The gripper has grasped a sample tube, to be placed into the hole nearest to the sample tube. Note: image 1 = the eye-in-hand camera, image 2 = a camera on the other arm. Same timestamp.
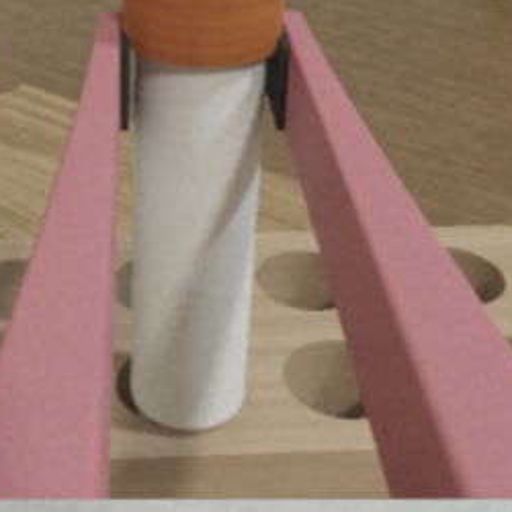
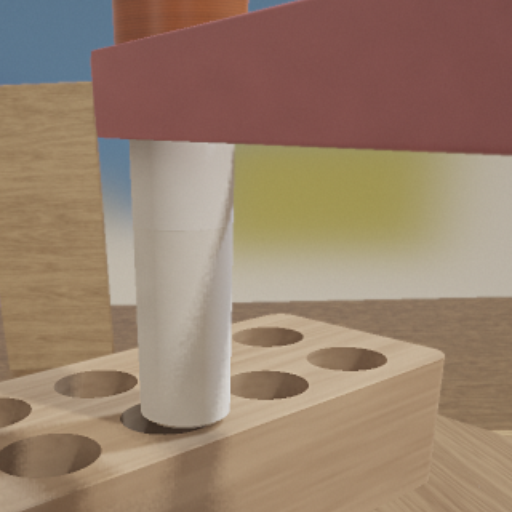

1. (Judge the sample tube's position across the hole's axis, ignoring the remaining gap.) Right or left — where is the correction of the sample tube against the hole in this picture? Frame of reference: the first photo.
Left
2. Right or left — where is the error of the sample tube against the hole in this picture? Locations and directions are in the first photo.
Right
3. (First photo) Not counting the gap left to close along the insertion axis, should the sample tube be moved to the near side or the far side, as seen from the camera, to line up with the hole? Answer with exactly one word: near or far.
far
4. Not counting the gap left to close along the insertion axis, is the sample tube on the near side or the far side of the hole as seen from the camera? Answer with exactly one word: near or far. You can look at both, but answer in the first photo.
near
